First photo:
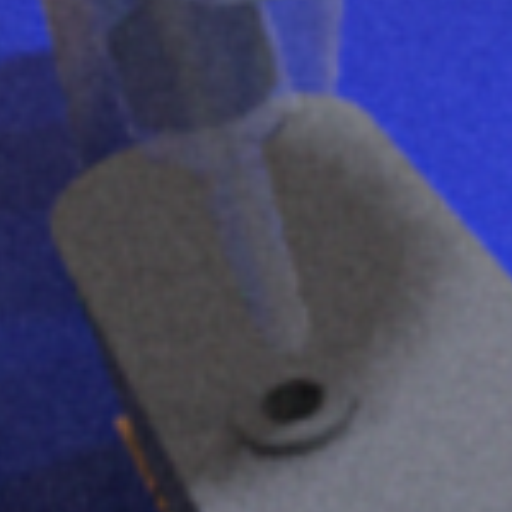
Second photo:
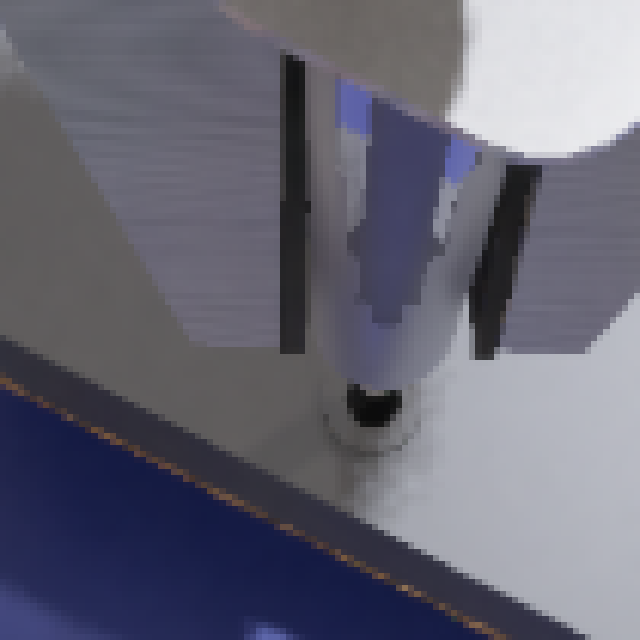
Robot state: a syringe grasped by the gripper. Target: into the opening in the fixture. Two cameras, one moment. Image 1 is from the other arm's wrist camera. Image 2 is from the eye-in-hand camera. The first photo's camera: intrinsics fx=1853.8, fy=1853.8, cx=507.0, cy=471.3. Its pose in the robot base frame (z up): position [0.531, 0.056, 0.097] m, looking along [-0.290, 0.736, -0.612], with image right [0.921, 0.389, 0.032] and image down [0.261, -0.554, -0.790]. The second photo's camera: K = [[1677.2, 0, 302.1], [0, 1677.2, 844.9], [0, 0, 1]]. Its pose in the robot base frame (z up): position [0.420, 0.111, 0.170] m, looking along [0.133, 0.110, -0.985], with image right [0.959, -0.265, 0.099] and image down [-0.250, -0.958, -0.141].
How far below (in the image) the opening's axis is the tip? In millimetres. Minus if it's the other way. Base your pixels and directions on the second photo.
-1.3

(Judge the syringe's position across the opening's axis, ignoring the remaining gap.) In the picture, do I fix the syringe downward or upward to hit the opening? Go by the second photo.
Fix it downward in the picture.

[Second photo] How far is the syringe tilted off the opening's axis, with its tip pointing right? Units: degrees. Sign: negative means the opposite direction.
1

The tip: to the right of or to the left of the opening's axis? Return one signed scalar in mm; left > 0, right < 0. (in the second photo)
0.0

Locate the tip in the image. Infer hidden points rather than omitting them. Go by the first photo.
x=285, y=338

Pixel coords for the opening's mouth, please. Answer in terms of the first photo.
x=292, y=401

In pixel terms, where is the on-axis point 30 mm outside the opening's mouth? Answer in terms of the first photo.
x=201, y=118

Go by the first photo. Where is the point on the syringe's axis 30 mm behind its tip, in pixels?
x=187, y=38

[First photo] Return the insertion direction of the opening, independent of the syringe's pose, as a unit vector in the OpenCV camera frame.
[0.16, 0.72, 0.67]

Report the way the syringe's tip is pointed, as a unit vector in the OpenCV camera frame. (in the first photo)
[0.17, 0.73, 0.66]

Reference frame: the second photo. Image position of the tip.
x=377, y=373

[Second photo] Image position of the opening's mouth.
x=373, y=399

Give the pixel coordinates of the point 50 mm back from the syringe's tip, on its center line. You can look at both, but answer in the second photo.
x=397, y=218

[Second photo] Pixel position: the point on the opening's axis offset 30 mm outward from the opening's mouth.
x=388, y=328

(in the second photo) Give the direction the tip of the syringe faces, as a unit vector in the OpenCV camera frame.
[0.01, -0.05, 1.00]

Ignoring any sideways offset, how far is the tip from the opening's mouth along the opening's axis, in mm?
6.4 mm

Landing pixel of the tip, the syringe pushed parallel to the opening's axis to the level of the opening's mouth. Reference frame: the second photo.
x=374, y=387

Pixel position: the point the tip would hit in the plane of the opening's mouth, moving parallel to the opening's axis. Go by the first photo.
x=302, y=392
